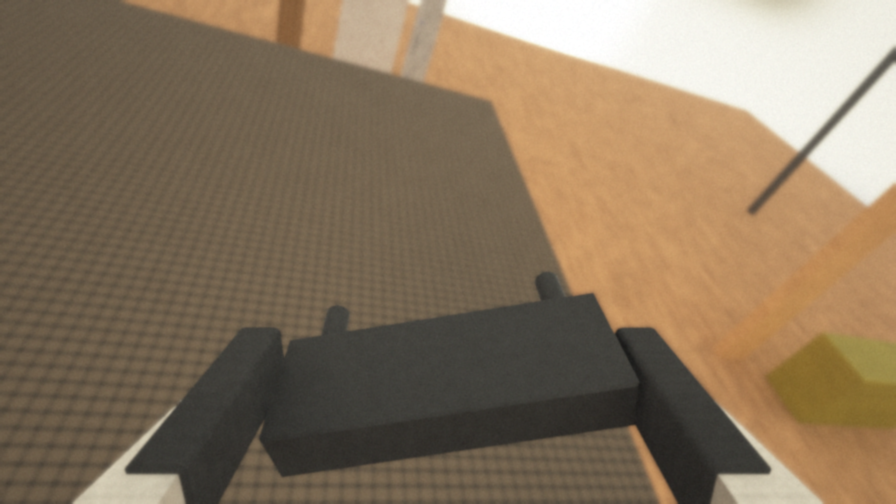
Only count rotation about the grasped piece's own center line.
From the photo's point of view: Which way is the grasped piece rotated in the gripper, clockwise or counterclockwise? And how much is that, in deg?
counterclockwise, 8.8°
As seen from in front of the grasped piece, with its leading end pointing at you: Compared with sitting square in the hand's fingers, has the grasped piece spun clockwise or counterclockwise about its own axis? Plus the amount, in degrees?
clockwise, 8.8°
